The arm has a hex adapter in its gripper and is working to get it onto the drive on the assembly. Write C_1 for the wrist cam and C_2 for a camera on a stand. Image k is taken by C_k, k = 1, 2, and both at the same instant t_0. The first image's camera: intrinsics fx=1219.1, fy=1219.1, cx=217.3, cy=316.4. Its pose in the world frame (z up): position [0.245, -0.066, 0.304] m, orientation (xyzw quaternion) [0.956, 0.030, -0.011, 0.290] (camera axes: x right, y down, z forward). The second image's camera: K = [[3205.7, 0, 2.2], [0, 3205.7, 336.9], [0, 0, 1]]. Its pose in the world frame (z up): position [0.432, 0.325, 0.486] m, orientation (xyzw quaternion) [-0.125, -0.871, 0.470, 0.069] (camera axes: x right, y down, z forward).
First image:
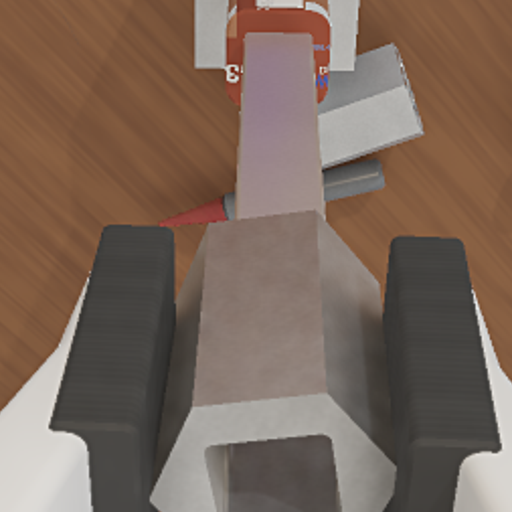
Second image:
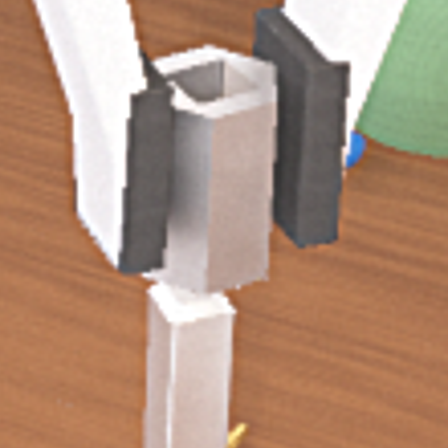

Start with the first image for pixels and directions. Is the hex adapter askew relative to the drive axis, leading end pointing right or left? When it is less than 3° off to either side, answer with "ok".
ok
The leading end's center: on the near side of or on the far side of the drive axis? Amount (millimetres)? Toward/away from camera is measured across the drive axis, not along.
near side, 3 mm
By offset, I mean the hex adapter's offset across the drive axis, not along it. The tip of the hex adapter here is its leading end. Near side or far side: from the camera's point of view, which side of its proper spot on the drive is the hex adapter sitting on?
Near side
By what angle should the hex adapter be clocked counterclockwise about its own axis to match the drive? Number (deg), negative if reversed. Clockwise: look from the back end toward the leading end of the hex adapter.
-10
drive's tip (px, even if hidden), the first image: [278, 278]
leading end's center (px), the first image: [274, 293]
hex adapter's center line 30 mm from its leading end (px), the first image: [274, 441]
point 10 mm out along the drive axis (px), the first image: [278, 318]
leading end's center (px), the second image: [203, 258]
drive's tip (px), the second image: [191, 290]
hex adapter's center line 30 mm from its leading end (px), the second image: [209, 118]
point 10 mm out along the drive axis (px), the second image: [193, 245]
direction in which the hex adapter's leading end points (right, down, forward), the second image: [0.00, 0.84, 0.55]
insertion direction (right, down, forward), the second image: [0.00, 0.84, 0.55]
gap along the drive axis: 9 mm
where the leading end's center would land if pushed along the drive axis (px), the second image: [201, 298]
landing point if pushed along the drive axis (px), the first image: [274, 257]
